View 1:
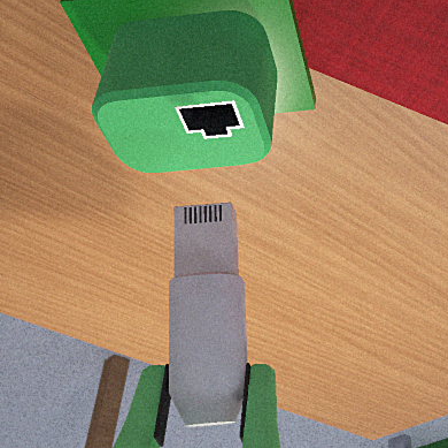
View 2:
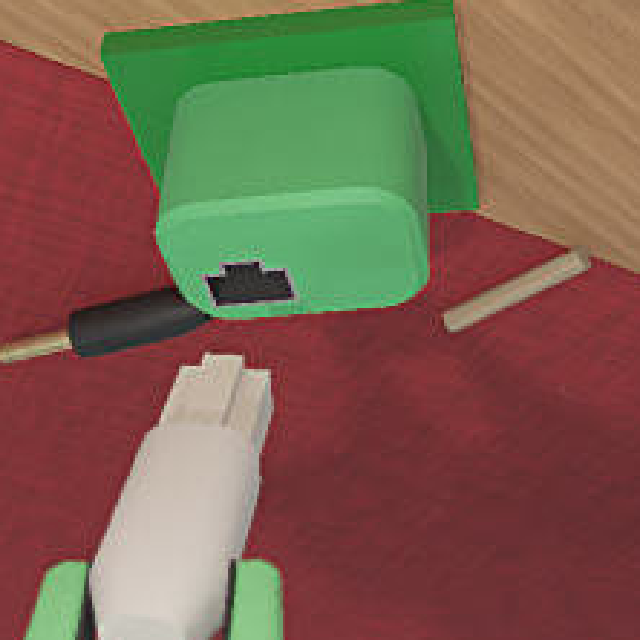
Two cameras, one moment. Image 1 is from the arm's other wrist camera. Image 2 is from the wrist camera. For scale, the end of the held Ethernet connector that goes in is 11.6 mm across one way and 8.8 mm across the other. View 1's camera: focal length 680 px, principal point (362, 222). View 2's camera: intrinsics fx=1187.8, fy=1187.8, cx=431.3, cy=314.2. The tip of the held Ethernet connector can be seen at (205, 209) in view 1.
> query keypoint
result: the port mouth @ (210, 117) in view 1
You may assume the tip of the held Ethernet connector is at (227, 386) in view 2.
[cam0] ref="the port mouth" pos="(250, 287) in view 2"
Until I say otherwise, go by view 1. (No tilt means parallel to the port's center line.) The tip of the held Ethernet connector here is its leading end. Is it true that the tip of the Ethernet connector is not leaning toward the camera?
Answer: No
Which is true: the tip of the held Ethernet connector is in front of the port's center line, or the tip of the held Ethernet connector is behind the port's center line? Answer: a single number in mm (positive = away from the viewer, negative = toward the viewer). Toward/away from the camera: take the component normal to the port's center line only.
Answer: 5
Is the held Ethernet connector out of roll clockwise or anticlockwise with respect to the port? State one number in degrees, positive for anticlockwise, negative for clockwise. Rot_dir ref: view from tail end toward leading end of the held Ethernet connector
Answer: -8
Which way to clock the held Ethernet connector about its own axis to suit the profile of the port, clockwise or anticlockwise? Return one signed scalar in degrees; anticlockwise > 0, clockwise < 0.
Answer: 8
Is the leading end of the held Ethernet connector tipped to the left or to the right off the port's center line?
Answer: Left
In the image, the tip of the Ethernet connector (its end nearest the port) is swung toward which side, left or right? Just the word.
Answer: left
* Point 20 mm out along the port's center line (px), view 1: (198, 188)
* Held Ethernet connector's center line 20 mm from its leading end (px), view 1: (207, 305)
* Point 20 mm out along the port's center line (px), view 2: (239, 403)
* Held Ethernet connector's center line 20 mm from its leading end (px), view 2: (193, 491)
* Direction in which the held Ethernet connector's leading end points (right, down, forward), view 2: [0.06, -0.57, 0.82]
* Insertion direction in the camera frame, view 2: [-0.01, -0.80, 0.60]
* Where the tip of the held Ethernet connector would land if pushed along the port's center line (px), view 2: (241, 263)
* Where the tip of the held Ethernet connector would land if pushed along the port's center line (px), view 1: (217, 135)
